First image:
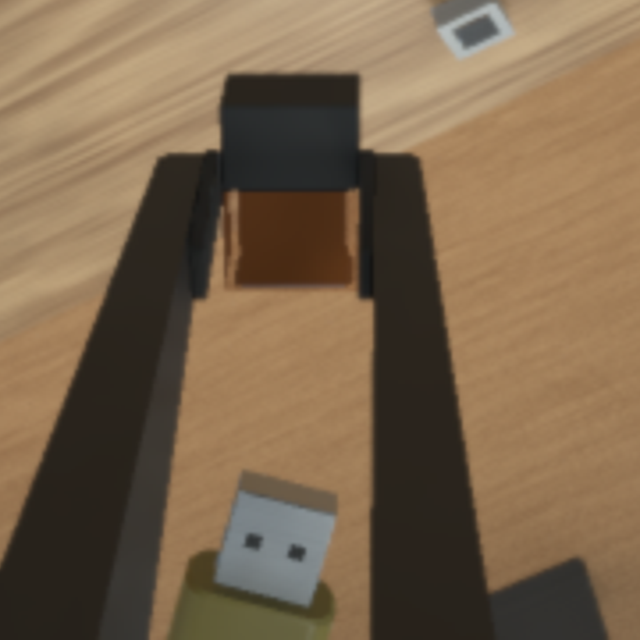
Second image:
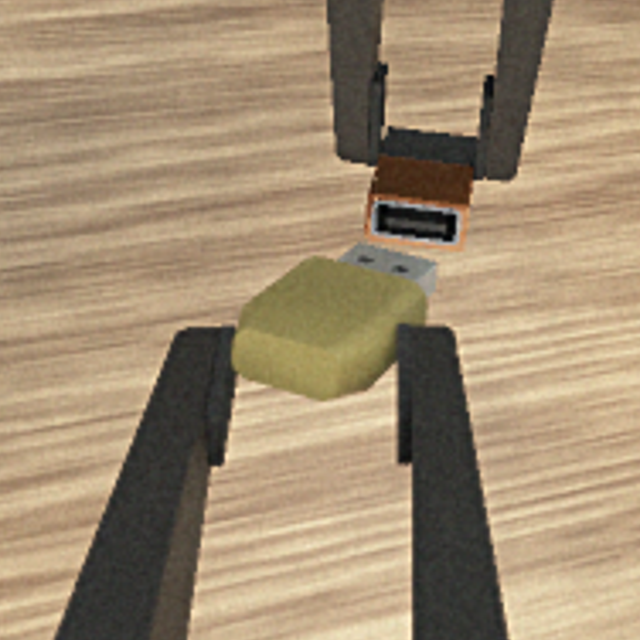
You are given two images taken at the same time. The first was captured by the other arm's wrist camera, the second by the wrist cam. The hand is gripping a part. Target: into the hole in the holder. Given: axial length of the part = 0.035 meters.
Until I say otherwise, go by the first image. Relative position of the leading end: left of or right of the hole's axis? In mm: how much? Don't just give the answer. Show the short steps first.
Leading end at (289, 491), hole at (294, 270)
Gap along the axis ≈ 24.9 mm
Pushed straight in, it lands at (285, 309)
Its miss has a component of 9.5 px left
Scale that way ≈ 8.56 px/mm
Offset = 9.5 / 8.56 = 1.1 mm
Final answer: Left, 1.1 mm
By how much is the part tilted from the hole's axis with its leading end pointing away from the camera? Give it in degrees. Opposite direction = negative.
9
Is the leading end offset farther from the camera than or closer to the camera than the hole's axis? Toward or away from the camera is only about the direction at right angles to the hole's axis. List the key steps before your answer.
The first image: leading end at (289, 491), hole at (294, 270)
The second image: leading end at (396, 266), hole at (416, 222)
Let g be the gap along the axis, d the offset away from the first image's camera, and s the offset to the right in the first image
s ≈ -1.1 mm
In the first image it looks 24.7 mm out along the axis: 0.82 g - 0.57 d = 24.7
In the second image it looks 6.4 mm out along the axis: 0.51 g + 0.86 d - 0.02 s = 6.4
Solving: g = 25.0 mm, d = -7.4 mm
Final answer: Closer
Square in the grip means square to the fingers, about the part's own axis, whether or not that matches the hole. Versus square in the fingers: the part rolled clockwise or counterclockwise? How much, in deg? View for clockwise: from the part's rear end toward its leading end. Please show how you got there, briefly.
Across its leading end, its midline runs from (240, 478) to (337, 504)
Square in the fingers, that would run from (241, 474) to (337, 507)
So it's rolled about 7° clockwise
Final answer: Clockwise, 7°
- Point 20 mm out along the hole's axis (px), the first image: (297, 412)
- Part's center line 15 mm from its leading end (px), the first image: (255, 606)
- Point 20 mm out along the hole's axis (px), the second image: (400, 293)
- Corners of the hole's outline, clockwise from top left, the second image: (377, 203), (457, 213), (454, 242), (374, 232)
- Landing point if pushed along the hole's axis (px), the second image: (416, 180)
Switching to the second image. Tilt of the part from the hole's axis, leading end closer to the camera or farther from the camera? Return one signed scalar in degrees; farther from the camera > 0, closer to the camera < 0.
8
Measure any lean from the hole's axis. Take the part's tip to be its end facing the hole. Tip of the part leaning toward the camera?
No
